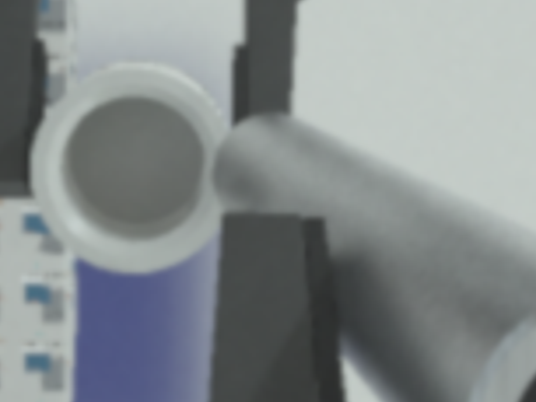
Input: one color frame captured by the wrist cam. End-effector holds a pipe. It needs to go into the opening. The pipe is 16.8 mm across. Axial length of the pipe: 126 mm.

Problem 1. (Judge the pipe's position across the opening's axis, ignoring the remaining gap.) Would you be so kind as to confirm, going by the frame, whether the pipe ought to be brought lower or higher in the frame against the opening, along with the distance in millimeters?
Lower, 0.8 mm
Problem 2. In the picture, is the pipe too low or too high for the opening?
It's too high in the picture.
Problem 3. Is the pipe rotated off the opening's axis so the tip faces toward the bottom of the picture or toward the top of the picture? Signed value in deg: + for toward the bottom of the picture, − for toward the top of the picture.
0
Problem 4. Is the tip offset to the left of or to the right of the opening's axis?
Right
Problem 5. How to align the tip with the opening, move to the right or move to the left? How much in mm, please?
Left, 19.6 mm
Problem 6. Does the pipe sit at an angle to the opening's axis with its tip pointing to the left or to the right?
Left
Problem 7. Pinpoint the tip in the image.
(273, 174)
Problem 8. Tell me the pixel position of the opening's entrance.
(133, 170)
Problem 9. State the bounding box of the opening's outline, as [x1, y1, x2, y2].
[59, 97, 206, 243]
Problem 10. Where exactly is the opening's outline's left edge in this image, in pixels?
(59, 170)
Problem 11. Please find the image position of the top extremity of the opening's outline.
(133, 96)
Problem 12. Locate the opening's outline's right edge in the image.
(207, 170)
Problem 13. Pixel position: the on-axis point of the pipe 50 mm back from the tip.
(343, 229)
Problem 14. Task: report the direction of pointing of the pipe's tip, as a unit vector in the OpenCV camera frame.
[-0.07, -0.02, 1.00]
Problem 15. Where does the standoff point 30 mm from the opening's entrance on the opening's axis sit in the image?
(126, 198)
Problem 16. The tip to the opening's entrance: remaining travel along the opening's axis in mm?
Can't tell exactly when looking along the axis: roughly 7 to 30 mm. A look from the side would settle it.
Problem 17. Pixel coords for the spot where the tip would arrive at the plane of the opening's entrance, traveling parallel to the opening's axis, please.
(268, 165)
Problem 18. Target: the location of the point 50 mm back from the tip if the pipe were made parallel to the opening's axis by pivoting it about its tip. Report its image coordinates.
(304, 230)
